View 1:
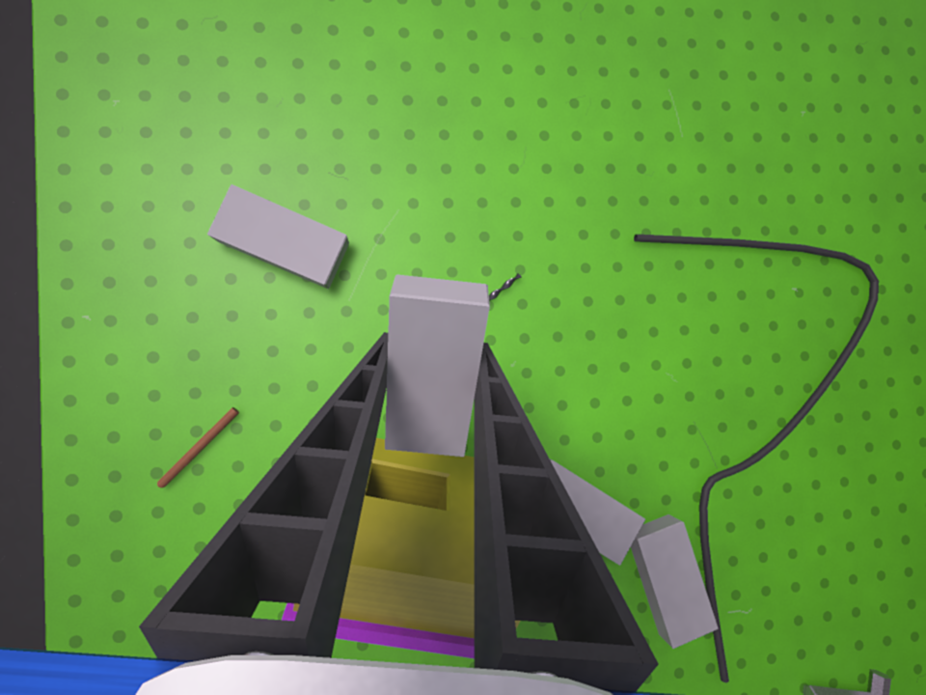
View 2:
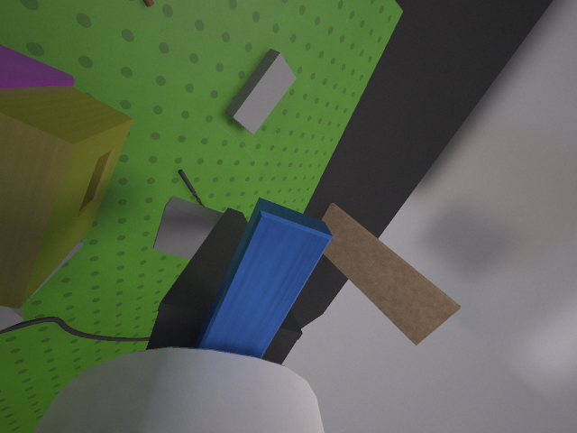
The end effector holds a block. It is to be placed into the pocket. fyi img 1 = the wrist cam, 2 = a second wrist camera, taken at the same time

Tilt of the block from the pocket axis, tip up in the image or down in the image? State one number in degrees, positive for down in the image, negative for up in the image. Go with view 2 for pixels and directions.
3
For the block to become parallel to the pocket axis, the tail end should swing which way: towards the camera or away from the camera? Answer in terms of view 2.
away
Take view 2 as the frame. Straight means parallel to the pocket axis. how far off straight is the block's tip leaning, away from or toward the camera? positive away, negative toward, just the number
+10°
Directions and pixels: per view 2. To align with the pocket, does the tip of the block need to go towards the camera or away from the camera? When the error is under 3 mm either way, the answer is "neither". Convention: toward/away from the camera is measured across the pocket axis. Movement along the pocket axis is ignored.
away
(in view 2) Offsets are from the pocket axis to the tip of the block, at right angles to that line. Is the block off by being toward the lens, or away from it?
Toward the lens, 12.5 mm.
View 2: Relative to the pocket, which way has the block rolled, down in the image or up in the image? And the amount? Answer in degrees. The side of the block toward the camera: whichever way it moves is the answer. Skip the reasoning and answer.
0 deg
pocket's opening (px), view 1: (408, 484)
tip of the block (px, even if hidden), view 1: (425, 440)
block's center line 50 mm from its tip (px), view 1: (438, 317)
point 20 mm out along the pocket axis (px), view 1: (419, 447)
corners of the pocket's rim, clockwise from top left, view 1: (373, 461), (447, 475), (447, 508), (365, 493)
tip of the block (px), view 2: (162, 222)
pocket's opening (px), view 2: (96, 181)
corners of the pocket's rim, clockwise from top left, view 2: (99, 159), (114, 149), (94, 200), (78, 215)
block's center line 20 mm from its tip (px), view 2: (200, 233)
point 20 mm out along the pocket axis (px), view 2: (138, 198)
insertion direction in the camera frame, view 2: [-0.81, -0.39, -0.44]
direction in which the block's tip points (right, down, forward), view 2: [-0.90, -0.33, -0.29]
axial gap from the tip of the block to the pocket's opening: 35.4 mm
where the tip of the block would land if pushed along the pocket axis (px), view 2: (82, 193)
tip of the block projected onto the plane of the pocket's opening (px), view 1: (405, 511)
